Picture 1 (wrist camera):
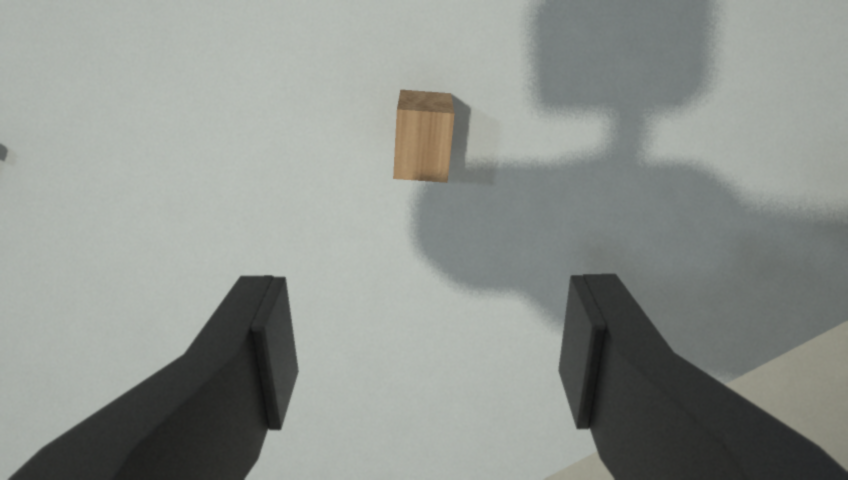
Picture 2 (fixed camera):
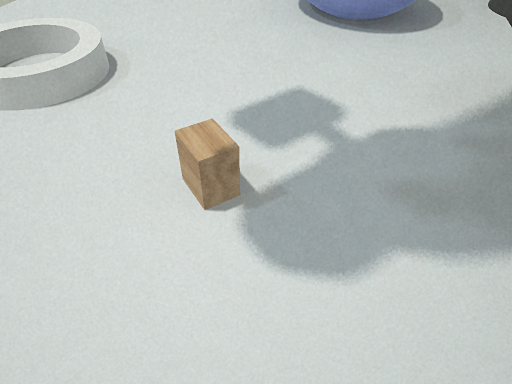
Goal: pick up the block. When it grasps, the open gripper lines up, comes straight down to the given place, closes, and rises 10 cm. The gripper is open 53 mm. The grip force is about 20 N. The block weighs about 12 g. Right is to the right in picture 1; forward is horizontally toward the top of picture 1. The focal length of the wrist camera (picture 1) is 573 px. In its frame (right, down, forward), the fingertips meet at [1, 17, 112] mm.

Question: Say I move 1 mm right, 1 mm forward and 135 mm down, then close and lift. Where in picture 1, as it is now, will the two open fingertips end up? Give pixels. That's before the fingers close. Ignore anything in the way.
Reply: [364, 125] and [495, 124]

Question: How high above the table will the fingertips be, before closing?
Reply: 18 mm

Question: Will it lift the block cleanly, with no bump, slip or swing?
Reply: Yes

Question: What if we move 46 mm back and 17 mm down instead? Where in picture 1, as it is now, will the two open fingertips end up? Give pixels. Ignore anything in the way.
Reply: [325, 431] and [529, 431]

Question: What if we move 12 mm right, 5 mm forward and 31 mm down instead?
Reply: [368, 233] and [588, 232]
